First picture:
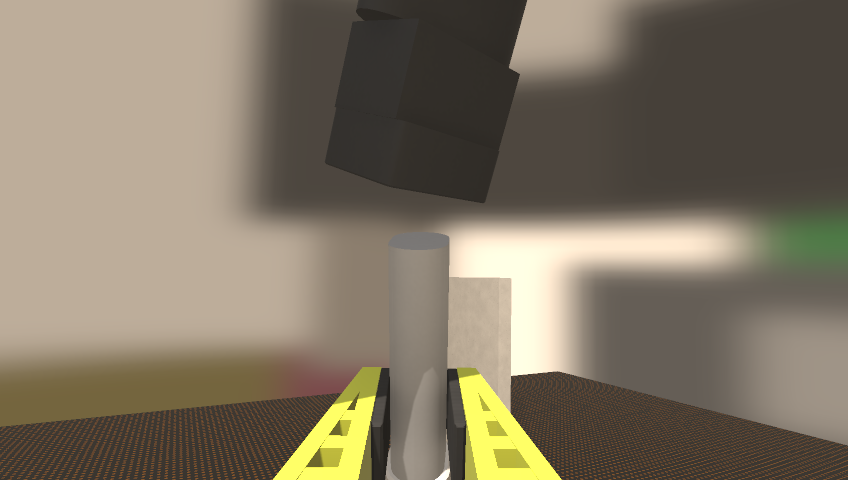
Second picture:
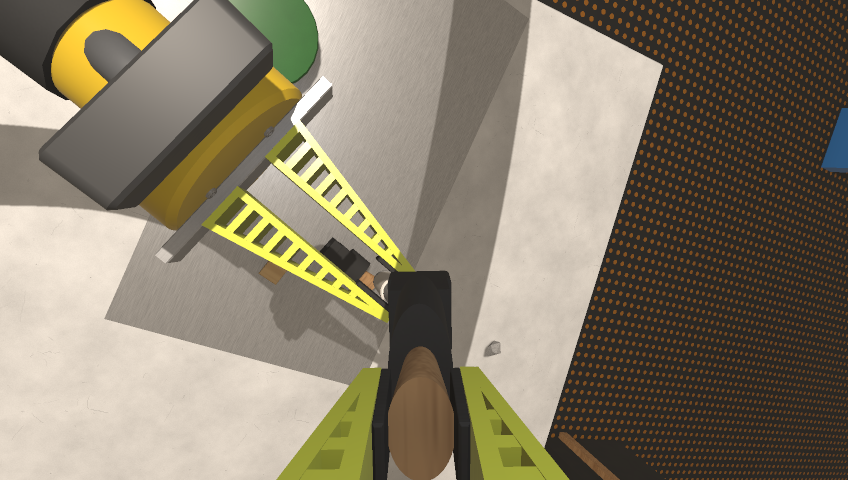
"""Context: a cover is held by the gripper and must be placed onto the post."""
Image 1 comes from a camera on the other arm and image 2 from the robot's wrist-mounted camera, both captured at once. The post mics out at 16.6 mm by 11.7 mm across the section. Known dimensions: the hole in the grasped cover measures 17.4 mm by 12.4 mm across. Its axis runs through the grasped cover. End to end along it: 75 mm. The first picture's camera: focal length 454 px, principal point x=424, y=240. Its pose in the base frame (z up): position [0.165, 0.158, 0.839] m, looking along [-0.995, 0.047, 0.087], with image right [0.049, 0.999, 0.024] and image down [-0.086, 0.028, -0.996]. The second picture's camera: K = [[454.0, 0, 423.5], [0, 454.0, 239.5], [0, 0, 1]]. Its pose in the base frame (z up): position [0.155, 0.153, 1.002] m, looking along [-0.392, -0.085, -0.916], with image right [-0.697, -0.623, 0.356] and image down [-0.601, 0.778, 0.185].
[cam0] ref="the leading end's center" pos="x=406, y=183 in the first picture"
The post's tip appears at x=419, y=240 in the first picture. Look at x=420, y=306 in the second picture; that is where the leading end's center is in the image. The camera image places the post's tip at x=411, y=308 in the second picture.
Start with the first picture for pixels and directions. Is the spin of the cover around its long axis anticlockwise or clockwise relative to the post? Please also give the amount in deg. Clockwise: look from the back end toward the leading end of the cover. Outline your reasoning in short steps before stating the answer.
Across its leading end, its midline runs from x=351, y=173 to x=450, y=192
Matched to the post, that would run from x=395, y=186 to x=414, y=181
So it's rolled about 41° clockwise
Final answer: 41° clockwise

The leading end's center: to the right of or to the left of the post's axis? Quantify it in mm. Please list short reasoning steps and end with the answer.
Leading end at x=406, y=183, post at x=419, y=240
Gap along the axis ≈ 11.2 mm
Pushed straight on, it lands at x=406, y=240
Its miss has a component of 13.1 px to the left
Scale that way ≈ 5.01 px/mm
Offset = 13.1 / 5.01 = 2.6 mm
Final answer: 2.6 mm left

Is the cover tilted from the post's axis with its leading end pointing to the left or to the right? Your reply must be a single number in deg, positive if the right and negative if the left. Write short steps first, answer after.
Leading end at x=406, y=183
30 mm back along its center line: x=446, y=23
If it were straight, that would be at x=406, y=16
The difference has a component of 40.1 px to the right
At about 5.51 px/mm, that's 40.1 / 5.51 = 7.3 mm
Its back end leans asin(7.3 / 30) = 14° that way, so its leading end points to the left
Final answer: -14

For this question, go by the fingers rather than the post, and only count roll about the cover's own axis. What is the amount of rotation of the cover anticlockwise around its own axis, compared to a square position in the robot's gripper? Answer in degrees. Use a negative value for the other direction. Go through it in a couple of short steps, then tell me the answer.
Across its leading end, its midline runs from x=351, y=173 to x=450, y=192
Square in the fingers, that would run from x=351, y=173 to x=451, y=192
So it's rolled about 1° anticlockwise
Final answer: 1
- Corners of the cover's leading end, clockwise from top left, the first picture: x=321, y=162, x=418, y=181, x=488, y=204, x=388, y=187
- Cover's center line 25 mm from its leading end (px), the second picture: x=420, y=332
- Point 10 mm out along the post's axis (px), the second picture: x=414, y=311
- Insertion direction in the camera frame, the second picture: [-0.15, 0.03, 0.99]
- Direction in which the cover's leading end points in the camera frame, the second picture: [-0.01, -0.17, 0.98]
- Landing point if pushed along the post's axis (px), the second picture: x=415, y=302

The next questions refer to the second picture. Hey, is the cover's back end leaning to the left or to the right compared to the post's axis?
Left

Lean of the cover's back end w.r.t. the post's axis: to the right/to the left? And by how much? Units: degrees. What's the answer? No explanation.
8° left
